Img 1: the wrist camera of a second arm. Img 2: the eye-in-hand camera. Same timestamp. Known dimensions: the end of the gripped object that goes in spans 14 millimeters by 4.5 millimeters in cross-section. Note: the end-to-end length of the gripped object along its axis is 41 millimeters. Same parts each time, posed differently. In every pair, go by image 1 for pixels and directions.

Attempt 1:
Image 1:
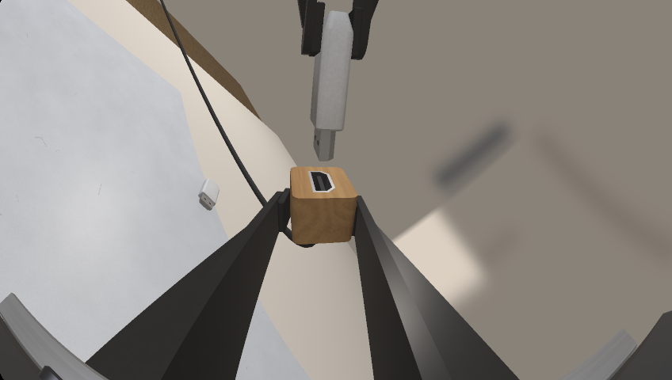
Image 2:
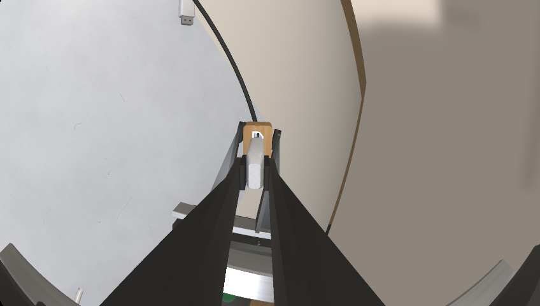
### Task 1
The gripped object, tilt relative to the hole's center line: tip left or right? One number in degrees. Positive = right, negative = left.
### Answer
0
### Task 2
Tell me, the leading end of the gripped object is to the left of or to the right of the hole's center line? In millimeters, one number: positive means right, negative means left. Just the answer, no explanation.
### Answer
0.0
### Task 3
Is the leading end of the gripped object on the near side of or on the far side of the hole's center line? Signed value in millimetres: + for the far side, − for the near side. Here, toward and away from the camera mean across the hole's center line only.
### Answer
0.0
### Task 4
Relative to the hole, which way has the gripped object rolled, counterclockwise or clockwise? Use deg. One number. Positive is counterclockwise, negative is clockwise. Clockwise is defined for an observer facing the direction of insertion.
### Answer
0

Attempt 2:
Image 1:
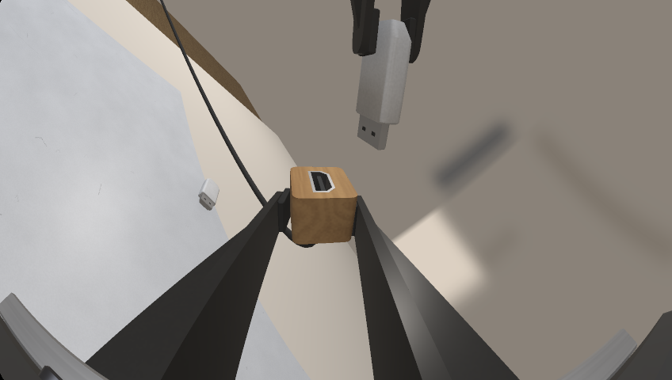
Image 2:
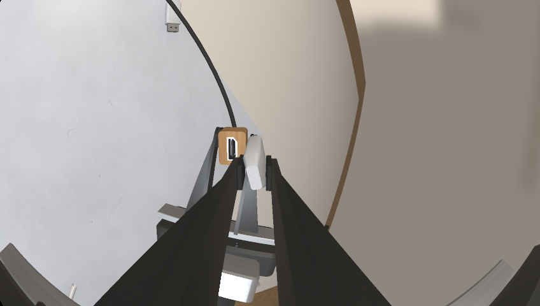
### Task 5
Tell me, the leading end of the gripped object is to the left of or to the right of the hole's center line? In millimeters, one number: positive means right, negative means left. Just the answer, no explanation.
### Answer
15.5
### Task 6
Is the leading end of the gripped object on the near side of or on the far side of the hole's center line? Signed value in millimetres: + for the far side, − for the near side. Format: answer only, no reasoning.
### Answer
11.4
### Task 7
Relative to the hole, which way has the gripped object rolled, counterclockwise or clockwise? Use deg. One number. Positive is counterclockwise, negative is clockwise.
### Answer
13
